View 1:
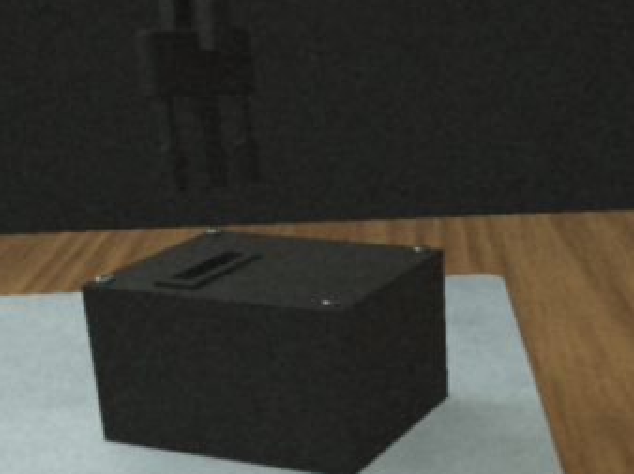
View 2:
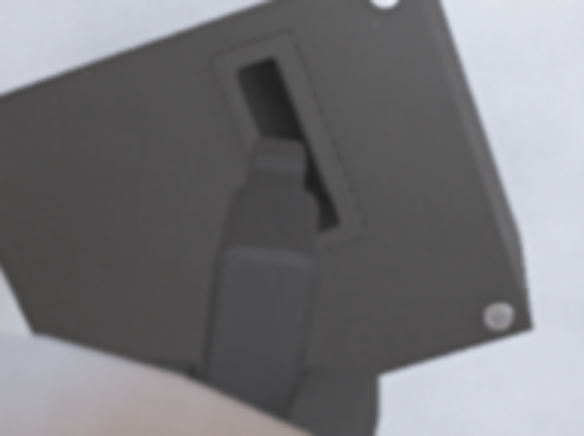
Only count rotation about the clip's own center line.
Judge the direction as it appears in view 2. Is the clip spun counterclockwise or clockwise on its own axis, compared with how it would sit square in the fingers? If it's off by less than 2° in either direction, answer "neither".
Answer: clockwise

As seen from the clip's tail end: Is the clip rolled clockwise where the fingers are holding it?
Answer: yes

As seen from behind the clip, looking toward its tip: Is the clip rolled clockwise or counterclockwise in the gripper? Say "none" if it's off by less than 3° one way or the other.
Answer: clockwise

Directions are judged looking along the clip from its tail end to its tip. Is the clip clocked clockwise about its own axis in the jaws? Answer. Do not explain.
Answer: yes
